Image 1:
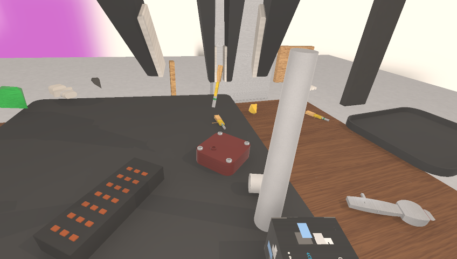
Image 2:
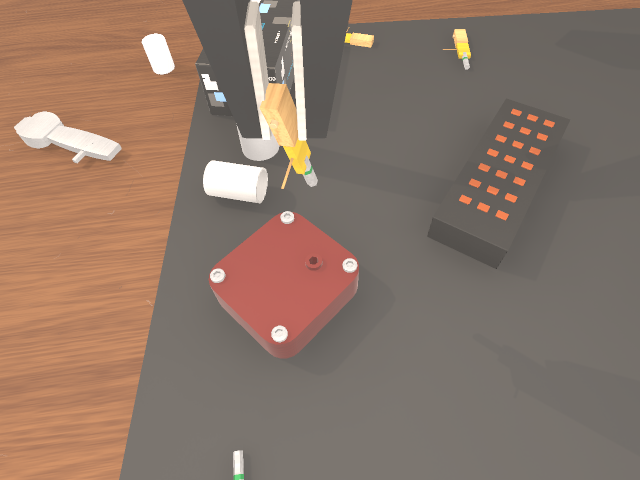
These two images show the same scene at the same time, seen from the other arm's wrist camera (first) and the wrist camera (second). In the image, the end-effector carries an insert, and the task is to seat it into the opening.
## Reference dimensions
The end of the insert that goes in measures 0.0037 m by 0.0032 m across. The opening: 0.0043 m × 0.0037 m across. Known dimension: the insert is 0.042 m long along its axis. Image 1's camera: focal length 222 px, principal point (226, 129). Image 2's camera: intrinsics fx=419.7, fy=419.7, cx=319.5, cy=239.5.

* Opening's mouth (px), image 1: (213, 147)
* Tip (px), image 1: (213, 107)
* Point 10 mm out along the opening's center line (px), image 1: (214, 139)
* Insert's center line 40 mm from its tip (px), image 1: (220, 67)
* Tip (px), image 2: (312, 182)
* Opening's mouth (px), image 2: (313, 260)
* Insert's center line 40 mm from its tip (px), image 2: (275, 100)
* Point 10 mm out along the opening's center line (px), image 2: (312, 248)
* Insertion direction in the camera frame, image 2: [0.04, 0.56, 0.83]
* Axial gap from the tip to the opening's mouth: 50 mm
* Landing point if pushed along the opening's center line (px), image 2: (318, 259)
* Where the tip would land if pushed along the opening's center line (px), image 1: (212, 147)

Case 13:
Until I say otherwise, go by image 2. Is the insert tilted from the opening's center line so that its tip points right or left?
Right

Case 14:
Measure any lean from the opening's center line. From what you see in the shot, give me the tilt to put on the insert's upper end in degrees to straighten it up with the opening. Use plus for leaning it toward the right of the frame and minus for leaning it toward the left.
11°

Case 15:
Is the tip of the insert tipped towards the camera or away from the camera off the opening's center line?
Away

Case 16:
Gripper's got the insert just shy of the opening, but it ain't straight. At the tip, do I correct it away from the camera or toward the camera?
Toward

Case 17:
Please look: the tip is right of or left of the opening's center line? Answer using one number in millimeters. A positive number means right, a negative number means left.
2
